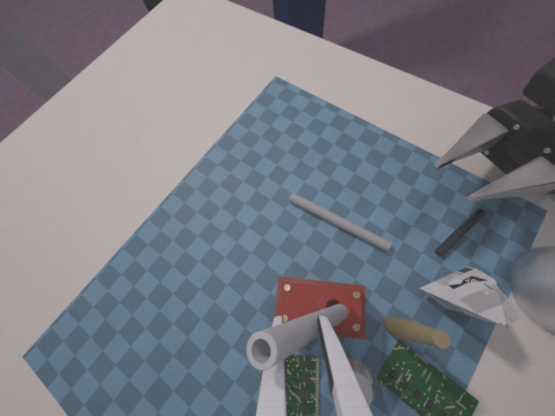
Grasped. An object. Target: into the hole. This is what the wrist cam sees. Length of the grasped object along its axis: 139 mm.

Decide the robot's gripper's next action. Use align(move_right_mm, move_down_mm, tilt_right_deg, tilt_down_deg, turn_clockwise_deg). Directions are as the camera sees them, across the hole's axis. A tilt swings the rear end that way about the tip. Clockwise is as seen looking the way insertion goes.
align(-3.4, -2.4, 20, -3, 0)
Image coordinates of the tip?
(340, 312)
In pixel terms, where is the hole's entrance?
(334, 308)
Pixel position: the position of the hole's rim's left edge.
(326, 308)
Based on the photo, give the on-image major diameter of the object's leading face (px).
17 px
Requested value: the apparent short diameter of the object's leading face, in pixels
15 px
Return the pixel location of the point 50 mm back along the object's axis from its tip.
(324, 319)
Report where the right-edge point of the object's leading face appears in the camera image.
(347, 312)
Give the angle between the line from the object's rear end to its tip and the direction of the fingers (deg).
44°
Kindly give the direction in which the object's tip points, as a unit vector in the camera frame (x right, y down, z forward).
[0.42, 0.26, 0.87]
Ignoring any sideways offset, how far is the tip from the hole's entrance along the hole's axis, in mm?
Can't tell exactly from nearly end-on: about 4 to 30 mm. A side view would help.
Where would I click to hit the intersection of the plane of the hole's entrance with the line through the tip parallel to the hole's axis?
(338, 311)
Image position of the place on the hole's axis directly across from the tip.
(335, 308)
